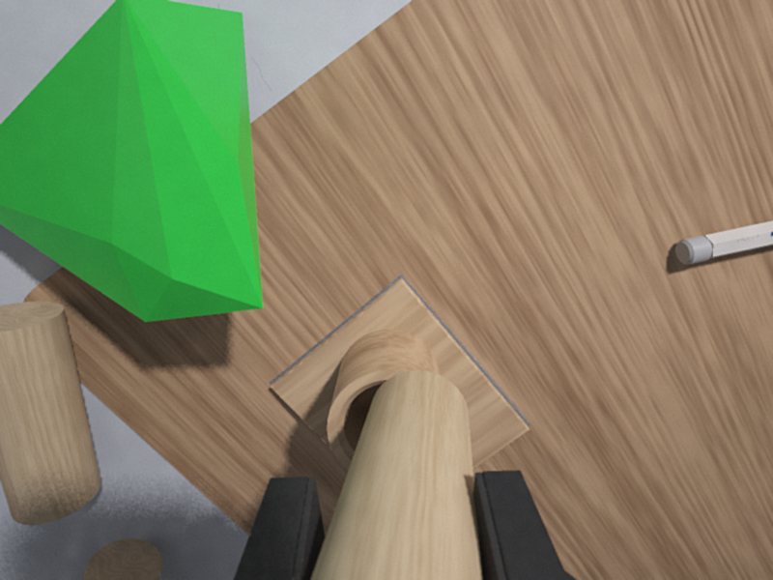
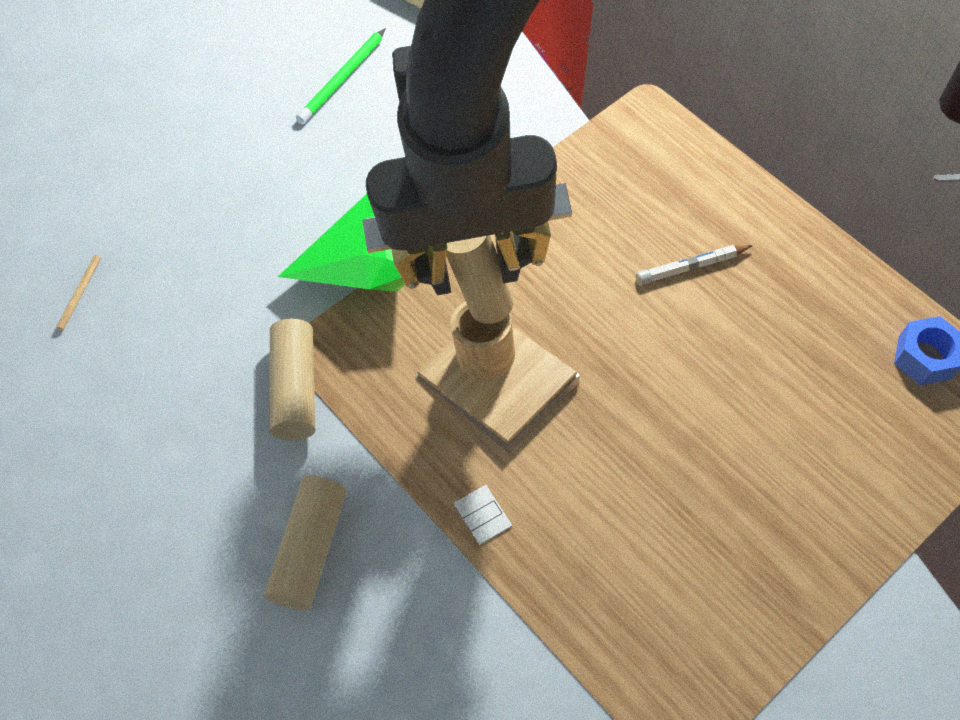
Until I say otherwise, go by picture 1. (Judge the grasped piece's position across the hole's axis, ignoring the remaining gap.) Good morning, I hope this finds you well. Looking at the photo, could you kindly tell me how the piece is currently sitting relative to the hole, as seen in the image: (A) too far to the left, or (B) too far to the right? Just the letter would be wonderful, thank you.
B
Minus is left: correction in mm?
-9 mm
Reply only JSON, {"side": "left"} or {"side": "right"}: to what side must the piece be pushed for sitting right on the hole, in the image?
{"side": "left"}
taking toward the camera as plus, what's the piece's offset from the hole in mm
+7 mm
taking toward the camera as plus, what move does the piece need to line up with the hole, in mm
-7 mm
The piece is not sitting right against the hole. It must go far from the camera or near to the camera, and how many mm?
Far from the camera, by 7 mm.
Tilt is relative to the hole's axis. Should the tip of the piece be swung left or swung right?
It should be swung left.
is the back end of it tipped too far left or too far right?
left
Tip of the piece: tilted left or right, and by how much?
Right by 8.0°
